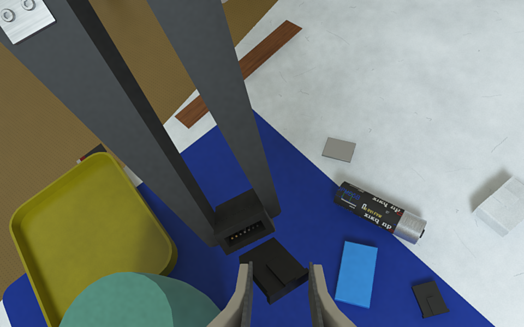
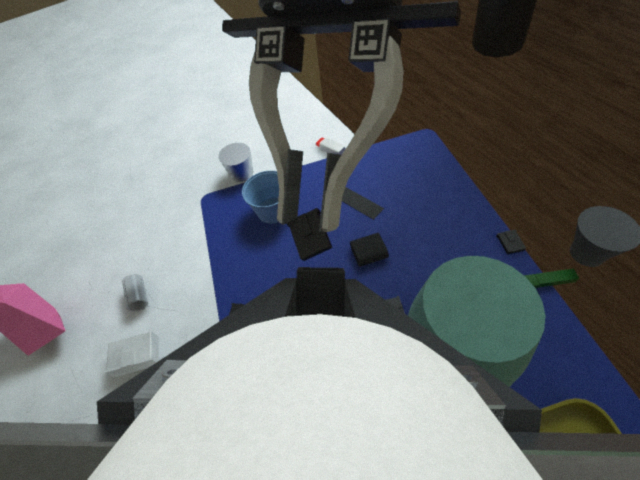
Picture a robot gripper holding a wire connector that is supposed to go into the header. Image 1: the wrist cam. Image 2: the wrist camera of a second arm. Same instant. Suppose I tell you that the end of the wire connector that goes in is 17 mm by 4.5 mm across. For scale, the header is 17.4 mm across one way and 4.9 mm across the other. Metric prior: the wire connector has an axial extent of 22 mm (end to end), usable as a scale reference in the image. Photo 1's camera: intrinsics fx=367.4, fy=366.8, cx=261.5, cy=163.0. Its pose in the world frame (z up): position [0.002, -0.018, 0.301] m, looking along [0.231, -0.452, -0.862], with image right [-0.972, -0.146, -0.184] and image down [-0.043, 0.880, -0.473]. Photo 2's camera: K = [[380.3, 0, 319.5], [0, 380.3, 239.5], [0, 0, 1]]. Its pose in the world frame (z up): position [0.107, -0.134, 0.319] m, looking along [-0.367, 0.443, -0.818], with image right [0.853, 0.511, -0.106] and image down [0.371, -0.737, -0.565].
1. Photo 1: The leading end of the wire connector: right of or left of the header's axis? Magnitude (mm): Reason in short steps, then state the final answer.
Leading end at [256, 249], header at [244, 233]
Gap along the axis ≈ 6.9 mm
Pushed straight in, it lands at [255, 240]
Its miss has a component of 9.5 px right
Scale that way ≈ 2.38 px/mm
Offset = 9.5 / 2.38 = 4.0 mm
=> Right, 4.0 mm
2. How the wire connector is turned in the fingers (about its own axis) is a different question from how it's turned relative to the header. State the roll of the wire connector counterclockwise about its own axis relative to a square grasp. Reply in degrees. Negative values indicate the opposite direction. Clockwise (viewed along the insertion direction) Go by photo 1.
1
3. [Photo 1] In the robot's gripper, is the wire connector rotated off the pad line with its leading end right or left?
Left
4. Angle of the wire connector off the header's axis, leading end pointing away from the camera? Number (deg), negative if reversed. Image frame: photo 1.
-17
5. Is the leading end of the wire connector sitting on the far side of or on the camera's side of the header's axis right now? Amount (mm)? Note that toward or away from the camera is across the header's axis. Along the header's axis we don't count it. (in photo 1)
Far side, 4.0 mm
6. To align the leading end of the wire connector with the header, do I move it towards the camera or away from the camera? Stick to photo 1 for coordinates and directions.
Towards
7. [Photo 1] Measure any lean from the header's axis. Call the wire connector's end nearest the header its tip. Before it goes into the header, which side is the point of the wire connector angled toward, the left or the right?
It's angled toward the left.
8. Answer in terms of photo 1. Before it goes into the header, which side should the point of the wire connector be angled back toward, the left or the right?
It should be angled back toward the right.
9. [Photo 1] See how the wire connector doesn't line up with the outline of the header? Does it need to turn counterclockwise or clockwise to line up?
counterclockwise
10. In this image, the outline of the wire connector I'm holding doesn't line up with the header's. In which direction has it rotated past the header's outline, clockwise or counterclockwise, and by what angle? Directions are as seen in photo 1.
Clockwise, 18°.
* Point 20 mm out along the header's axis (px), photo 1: [247, 261]
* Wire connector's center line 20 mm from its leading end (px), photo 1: [286, 283]
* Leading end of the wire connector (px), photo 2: [316, 254]
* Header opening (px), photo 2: [320, 269]
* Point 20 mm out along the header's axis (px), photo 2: [321, 229]
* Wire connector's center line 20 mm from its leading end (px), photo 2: [304, 220]
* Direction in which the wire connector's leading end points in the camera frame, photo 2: [0.33, 0.89, -0.33]
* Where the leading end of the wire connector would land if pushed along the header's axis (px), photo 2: [316, 267]
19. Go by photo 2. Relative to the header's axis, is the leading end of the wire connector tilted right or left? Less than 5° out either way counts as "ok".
Right
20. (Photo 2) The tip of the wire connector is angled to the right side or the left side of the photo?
It is angled to the right side.
